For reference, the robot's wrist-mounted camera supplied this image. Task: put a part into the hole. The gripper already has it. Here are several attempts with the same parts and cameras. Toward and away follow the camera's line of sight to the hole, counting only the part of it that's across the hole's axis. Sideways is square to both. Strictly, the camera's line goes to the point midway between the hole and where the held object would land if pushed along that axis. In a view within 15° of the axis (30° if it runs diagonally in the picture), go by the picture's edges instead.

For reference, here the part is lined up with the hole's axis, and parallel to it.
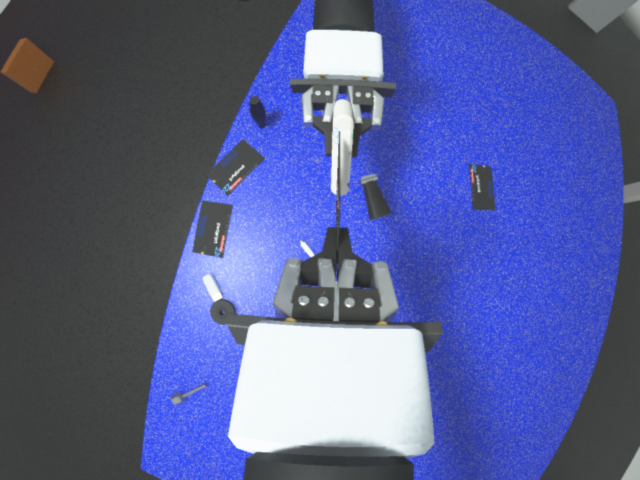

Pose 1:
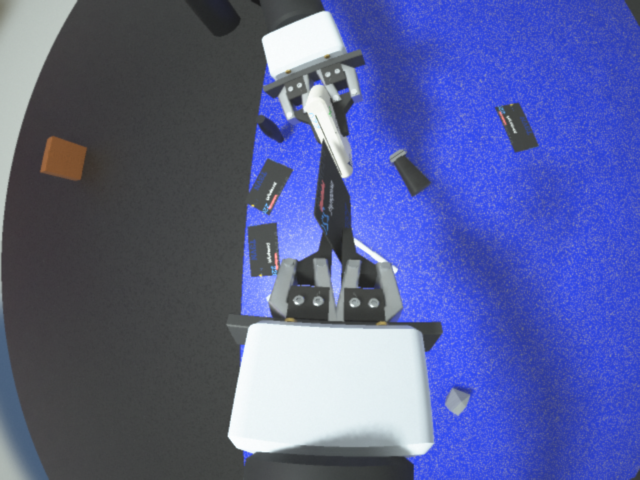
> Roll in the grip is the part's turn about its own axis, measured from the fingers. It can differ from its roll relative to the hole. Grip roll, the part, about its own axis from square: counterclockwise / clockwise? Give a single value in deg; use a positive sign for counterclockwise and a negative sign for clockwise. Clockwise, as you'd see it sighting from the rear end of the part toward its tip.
23.6
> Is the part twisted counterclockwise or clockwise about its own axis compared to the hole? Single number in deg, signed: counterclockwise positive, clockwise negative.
1.2
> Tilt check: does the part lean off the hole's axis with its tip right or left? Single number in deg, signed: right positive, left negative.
0.1
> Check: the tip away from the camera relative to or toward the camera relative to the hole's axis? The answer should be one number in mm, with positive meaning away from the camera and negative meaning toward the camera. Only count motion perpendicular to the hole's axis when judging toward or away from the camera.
14.0
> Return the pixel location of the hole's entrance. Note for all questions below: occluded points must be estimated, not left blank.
(329, 146)
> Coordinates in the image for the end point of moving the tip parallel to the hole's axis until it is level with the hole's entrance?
(337, 163)

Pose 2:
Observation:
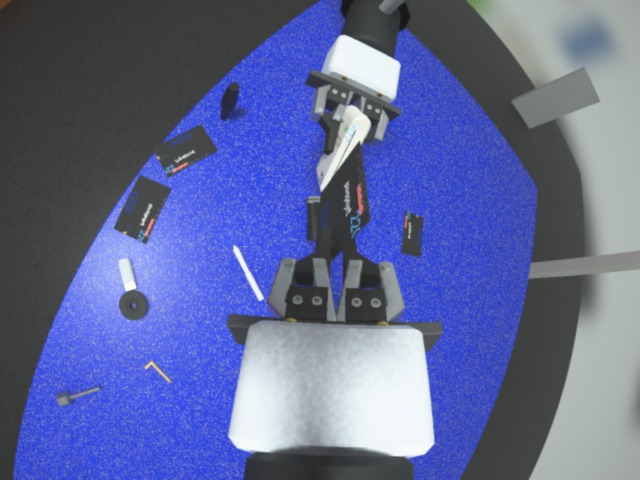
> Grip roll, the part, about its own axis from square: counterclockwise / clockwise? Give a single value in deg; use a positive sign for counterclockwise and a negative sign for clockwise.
-29.7
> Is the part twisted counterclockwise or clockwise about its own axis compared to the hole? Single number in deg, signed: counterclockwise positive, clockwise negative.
-6.2
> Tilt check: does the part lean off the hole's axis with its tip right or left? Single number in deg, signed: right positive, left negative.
10.4
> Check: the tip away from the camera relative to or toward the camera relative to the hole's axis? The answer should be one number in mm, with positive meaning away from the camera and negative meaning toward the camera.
2.2
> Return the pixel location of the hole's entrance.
(340, 161)
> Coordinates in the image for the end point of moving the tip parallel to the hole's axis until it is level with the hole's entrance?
(338, 165)

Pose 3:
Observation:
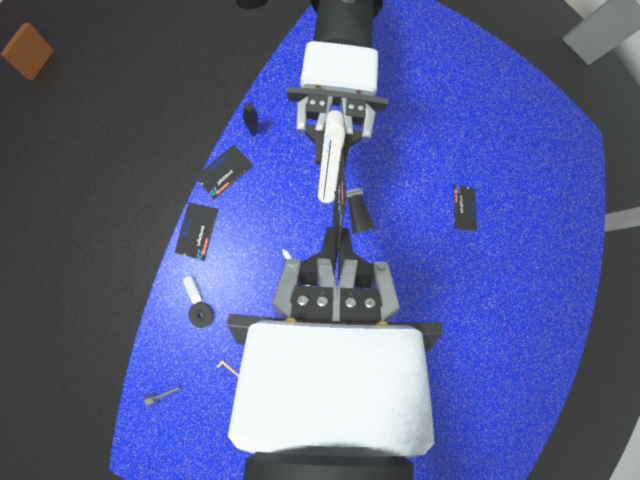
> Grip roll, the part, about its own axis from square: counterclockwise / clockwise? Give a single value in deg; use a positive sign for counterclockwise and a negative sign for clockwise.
-4.9
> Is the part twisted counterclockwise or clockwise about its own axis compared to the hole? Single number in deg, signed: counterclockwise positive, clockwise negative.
0.2
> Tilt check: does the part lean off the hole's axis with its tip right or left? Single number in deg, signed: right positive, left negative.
0.1
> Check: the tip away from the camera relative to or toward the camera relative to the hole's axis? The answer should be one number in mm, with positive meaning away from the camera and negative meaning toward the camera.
2.5
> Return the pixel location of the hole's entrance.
(327, 171)
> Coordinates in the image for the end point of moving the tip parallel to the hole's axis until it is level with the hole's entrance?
(337, 174)

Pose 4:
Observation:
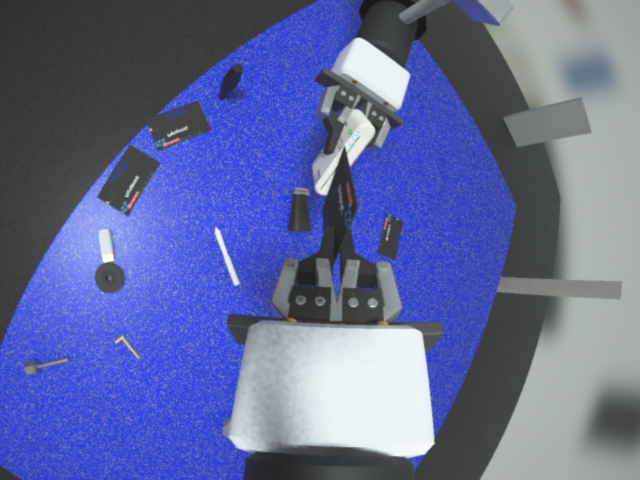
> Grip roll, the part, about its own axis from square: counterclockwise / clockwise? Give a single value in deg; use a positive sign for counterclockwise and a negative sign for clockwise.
-15.8
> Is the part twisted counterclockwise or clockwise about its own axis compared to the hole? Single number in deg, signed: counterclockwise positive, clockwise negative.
16.1
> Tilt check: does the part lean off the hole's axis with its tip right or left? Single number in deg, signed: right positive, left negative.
4.2
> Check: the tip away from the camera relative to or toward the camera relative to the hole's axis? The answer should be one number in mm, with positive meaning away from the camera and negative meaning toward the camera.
6.2
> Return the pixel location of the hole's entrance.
(338, 164)
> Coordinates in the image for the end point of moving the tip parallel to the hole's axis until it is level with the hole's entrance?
(332, 173)

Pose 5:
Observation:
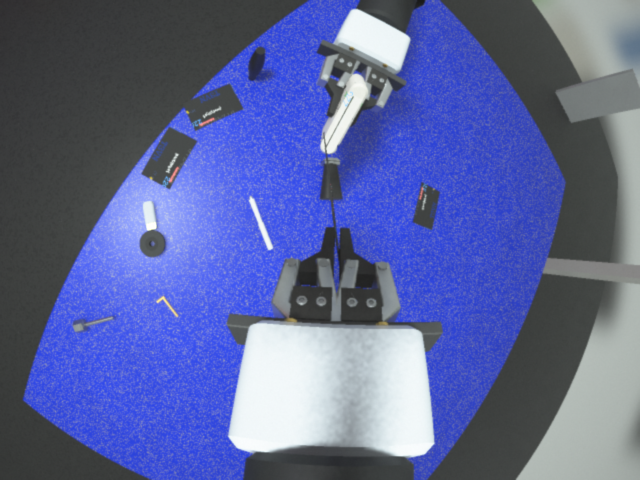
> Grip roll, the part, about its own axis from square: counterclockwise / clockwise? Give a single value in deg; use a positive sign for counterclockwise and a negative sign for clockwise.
7.4
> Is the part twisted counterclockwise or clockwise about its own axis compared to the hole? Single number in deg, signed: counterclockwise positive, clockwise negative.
31.6
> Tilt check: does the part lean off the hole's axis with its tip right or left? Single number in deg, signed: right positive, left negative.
-5.4
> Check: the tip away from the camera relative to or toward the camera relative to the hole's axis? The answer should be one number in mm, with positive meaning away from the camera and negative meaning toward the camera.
16.6
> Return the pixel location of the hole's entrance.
(338, 123)
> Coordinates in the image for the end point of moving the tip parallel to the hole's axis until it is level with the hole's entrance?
(329, 141)

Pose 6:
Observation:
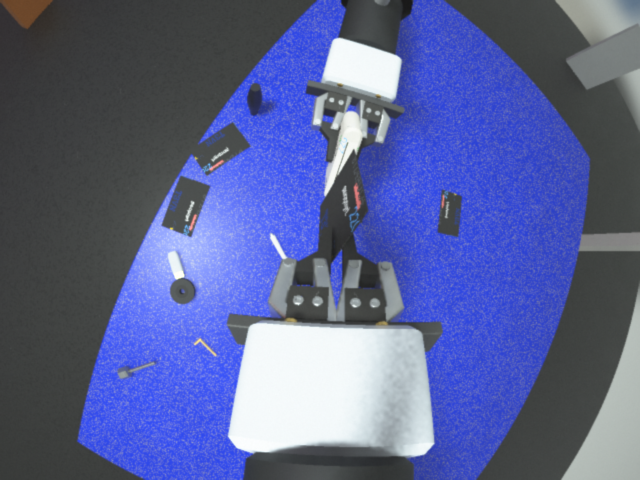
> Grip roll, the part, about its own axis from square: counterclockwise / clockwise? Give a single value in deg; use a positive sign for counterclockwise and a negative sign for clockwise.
-25.7
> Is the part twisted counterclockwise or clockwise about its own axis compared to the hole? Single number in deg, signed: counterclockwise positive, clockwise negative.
-11.9
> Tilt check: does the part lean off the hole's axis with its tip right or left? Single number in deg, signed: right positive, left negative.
-1.7
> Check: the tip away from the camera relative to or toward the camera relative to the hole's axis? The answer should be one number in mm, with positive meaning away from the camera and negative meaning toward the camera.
-2.3
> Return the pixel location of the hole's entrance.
(337, 171)
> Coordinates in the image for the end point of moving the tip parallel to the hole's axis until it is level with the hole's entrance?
(336, 168)

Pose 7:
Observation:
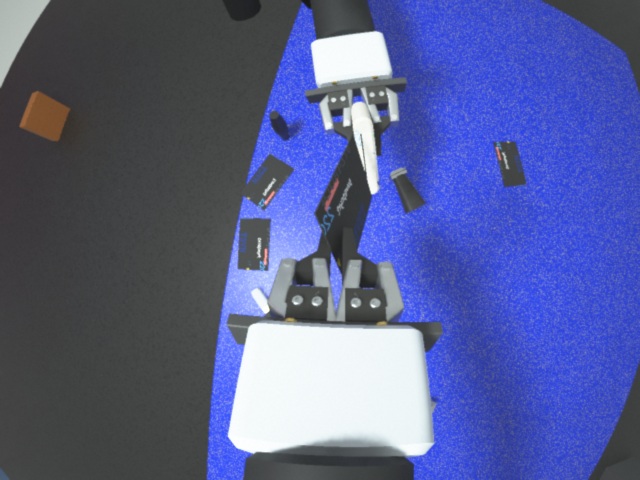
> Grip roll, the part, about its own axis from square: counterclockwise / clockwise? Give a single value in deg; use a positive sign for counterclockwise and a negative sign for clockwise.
20.2
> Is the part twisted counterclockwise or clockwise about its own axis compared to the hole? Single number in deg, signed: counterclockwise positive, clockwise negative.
8.3
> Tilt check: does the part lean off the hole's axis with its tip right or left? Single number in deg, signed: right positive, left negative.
14.0
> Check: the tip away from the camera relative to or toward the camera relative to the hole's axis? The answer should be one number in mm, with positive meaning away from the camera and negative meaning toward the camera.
-7.2
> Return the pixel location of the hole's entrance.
(365, 164)
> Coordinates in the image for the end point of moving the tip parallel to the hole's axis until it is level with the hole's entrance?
(361, 156)
